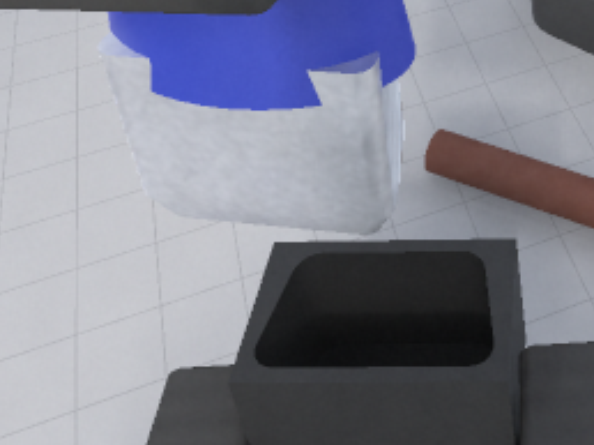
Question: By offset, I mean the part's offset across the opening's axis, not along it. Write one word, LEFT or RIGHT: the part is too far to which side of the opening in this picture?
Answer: LEFT

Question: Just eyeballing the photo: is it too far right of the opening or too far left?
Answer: It's too far left.

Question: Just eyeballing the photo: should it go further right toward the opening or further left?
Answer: It should go further right.

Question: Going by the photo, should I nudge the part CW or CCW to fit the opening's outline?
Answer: Nudge it 6° CCW.

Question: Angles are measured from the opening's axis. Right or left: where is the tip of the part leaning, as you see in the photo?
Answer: left

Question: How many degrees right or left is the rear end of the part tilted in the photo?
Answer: 2° right.

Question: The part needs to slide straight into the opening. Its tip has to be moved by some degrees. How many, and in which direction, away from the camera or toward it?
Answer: 2 degrees, toward the camera.

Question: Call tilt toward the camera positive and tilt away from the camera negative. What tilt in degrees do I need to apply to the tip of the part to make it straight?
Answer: +2°

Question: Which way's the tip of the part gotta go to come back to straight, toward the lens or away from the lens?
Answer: Toward
